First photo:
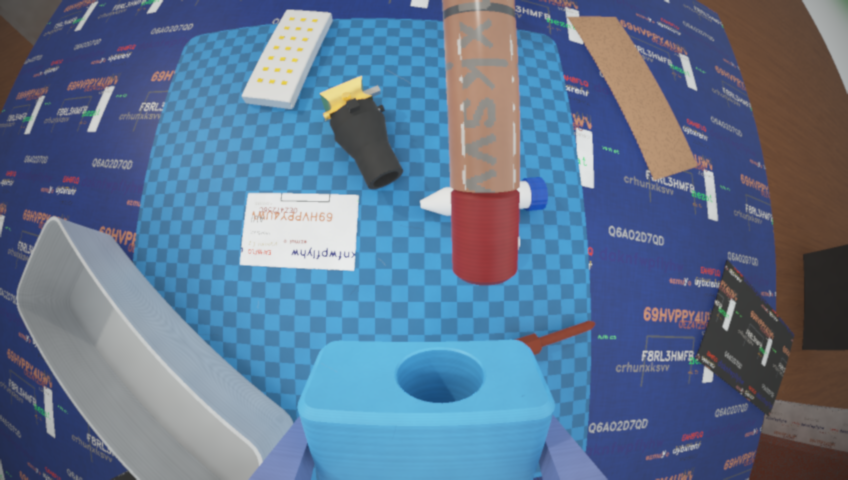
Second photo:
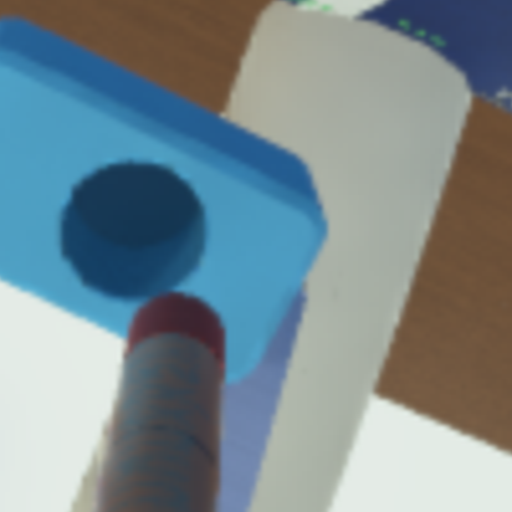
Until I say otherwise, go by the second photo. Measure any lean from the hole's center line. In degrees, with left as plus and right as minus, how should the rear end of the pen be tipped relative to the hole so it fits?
-2.9°

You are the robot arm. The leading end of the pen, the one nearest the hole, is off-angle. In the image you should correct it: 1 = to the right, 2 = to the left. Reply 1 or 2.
2

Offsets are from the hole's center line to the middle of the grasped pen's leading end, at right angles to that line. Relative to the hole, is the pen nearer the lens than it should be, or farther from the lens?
Farther

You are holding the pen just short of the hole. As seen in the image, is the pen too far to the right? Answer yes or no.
Yes

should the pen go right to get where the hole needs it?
no

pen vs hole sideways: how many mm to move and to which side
4.9 mm, left
